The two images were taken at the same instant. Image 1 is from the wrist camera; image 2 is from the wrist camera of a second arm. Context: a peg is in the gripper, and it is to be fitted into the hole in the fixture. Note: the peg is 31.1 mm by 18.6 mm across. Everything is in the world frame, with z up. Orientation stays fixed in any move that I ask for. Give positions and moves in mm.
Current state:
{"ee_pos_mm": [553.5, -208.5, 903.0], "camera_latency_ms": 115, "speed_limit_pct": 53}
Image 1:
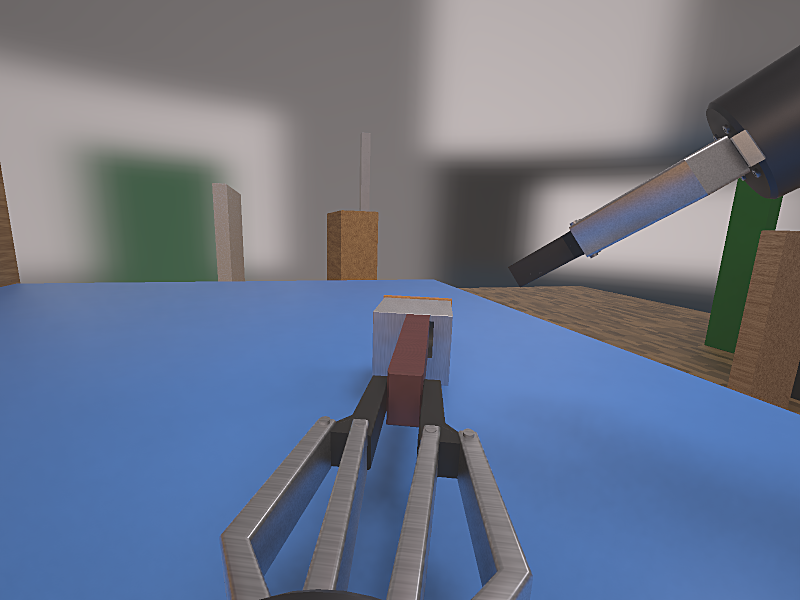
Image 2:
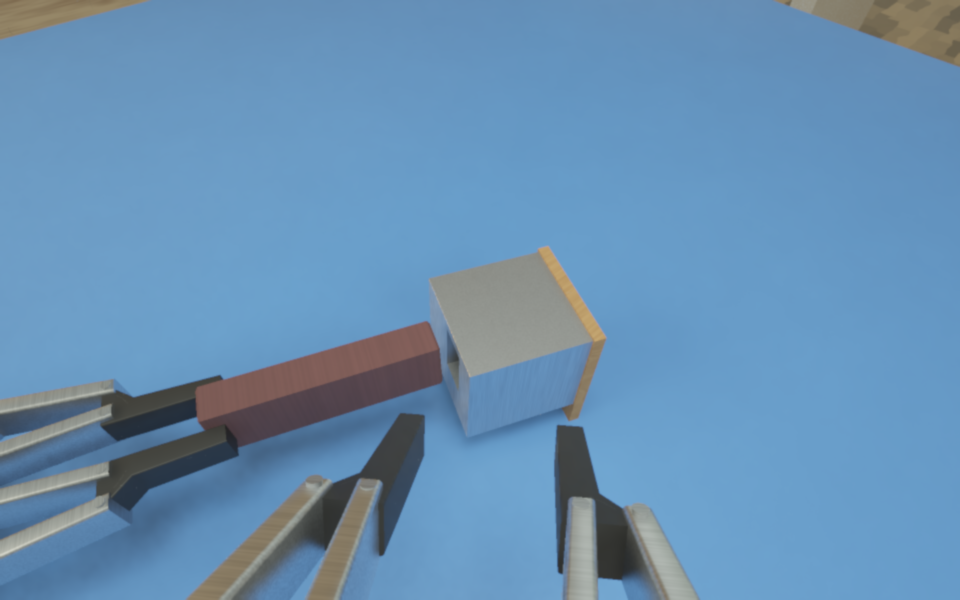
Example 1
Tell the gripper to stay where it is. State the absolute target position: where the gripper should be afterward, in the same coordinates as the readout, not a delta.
[553.5, -208.5, 903.0]
